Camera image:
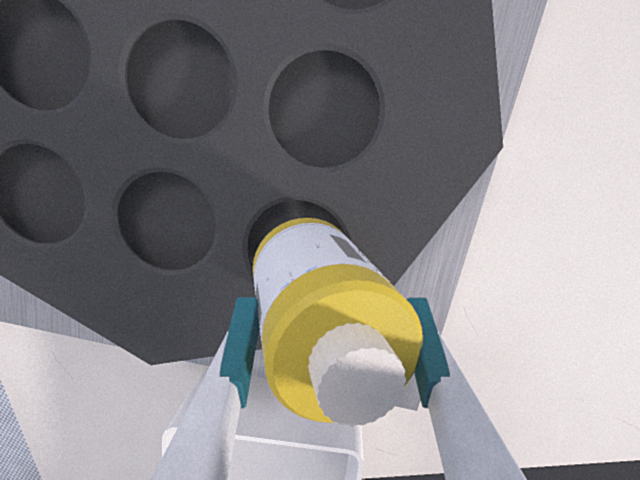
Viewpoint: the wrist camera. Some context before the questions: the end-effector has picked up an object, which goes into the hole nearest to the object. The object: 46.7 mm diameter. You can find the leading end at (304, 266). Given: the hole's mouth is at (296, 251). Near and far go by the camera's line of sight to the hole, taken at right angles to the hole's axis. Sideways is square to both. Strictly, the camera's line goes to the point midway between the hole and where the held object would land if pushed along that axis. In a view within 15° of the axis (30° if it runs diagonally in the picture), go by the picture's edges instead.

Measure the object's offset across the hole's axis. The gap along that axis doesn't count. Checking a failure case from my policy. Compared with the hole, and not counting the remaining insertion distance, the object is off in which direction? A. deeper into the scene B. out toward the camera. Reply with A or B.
A
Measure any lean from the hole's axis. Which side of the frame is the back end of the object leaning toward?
Right
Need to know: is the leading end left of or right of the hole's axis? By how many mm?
right, 5.7 mm
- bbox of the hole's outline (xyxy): [246, 200, 347, 298]
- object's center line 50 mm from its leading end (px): (329, 319)
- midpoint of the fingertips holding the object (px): (331, 309)
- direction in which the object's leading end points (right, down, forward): [-0.21, -0.30, 0.93]
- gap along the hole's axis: 7.3 mm
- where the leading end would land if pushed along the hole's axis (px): (305, 261)
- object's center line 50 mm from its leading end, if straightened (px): (287, 314)
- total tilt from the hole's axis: 16.3 deg
